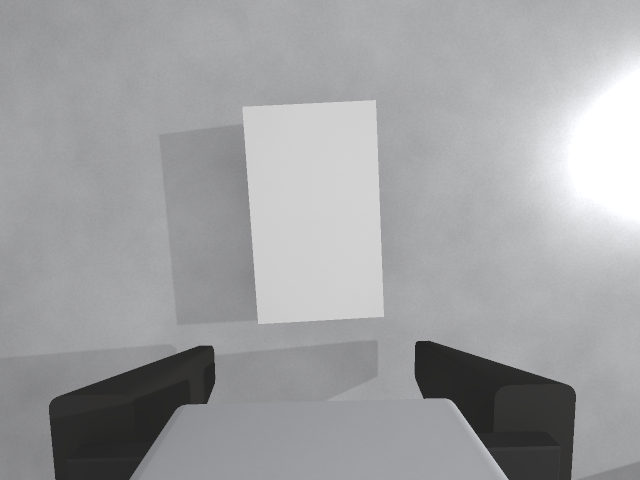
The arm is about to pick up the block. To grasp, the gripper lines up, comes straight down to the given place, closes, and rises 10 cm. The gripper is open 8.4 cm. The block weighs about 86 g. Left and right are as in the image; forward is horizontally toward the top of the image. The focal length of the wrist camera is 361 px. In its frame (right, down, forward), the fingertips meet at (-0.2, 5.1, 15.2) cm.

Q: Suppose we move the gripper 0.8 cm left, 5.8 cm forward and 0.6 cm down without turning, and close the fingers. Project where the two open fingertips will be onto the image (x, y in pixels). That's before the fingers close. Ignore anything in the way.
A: (196, 225) and (396, 222)

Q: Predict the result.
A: It's held firmly, and lifts cleanly.

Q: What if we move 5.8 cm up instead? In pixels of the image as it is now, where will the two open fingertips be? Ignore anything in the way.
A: (154, 462) and (476, 453)

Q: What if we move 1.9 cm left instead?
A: (169, 364) and (370, 360)

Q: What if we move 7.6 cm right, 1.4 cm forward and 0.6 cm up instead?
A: (399, 335) and (605, 331)
